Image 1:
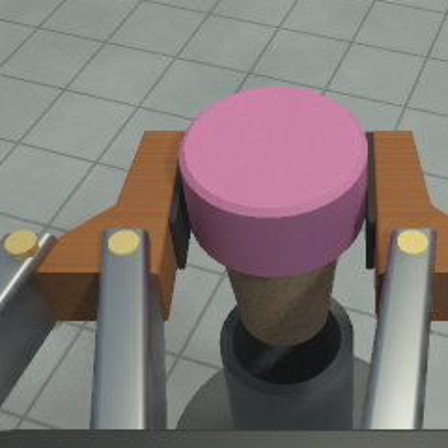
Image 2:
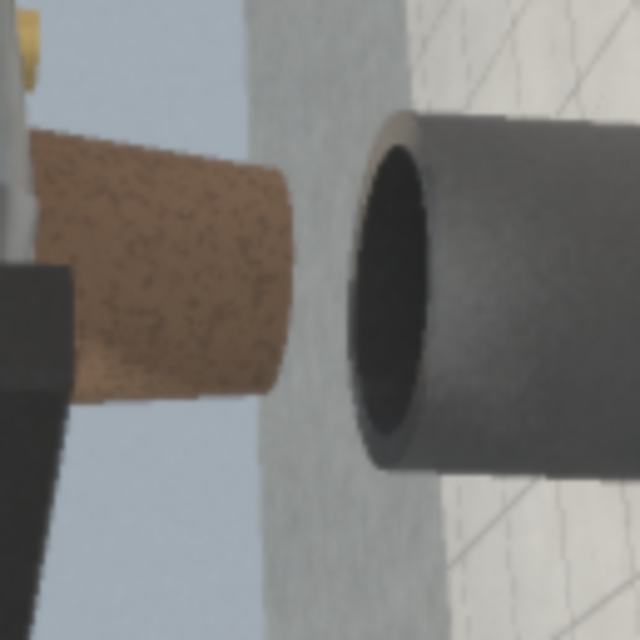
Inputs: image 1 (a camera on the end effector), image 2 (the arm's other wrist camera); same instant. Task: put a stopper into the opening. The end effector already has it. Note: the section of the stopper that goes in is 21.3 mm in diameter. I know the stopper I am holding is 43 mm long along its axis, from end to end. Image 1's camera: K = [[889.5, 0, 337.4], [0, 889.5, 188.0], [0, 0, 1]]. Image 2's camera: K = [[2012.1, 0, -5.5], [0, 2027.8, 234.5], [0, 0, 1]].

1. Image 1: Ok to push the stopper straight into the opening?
Yes. It's lined up and straight, so guide it straight in.
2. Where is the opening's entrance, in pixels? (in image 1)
(286, 337)
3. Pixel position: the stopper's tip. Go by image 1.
(284, 309)
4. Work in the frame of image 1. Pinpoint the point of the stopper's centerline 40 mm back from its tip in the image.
(274, 159)
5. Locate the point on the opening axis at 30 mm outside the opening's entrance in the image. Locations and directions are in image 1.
(278, 238)
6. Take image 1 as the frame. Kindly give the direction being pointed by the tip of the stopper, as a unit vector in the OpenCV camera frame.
[0.00, 0.70, 0.72]
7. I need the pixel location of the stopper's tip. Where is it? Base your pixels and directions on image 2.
(269, 281)
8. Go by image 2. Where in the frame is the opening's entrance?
(389, 290)
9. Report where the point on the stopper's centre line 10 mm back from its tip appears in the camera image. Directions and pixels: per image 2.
(137, 274)
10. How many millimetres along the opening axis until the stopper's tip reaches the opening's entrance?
9 mm
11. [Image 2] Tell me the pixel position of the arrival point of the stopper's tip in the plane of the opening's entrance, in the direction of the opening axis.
(389, 287)
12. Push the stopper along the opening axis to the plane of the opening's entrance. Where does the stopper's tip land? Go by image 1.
(287, 336)
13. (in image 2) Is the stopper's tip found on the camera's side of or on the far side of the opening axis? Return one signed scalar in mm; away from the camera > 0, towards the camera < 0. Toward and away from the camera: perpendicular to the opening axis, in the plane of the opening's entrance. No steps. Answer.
0
